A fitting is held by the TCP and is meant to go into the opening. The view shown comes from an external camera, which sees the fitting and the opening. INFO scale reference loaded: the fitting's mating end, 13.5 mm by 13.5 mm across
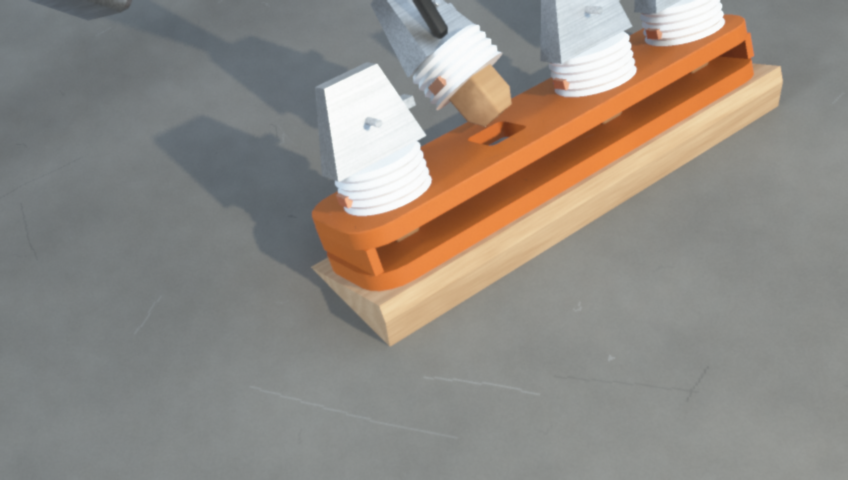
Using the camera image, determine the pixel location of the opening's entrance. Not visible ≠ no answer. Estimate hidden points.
[496, 133]
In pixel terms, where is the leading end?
[498, 115]
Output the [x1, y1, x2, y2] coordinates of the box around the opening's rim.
[465, 120, 528, 146]
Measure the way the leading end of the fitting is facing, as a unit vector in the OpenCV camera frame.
[0.65, 0.76, 0.00]
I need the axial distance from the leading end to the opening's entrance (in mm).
5.3
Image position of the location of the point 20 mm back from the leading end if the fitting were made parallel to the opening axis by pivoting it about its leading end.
[481, 58]
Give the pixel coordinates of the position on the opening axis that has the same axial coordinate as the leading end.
[492, 118]
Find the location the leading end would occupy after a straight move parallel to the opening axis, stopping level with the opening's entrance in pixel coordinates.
[502, 130]
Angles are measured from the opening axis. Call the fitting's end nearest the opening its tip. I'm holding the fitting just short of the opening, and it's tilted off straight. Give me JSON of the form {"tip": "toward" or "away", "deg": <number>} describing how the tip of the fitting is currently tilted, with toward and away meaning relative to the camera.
{"tip": "toward", "deg": 22}
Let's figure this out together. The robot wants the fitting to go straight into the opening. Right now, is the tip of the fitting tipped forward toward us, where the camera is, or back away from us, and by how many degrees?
Forward toward us, 22 degrees.
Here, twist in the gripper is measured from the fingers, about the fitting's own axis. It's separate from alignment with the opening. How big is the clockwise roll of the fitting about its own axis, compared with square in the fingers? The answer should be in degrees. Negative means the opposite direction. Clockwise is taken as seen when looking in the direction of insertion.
-29
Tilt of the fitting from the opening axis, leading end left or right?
Right
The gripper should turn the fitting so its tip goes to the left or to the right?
So the tip goes to the left.
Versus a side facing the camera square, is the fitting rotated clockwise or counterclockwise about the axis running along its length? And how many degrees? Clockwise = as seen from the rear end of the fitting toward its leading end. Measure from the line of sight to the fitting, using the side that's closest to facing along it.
36 degrees clockwise
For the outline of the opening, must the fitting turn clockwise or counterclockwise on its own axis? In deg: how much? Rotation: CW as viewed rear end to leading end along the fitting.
26 degrees clockwise
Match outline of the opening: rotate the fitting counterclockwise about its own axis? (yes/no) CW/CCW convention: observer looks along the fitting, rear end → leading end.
No
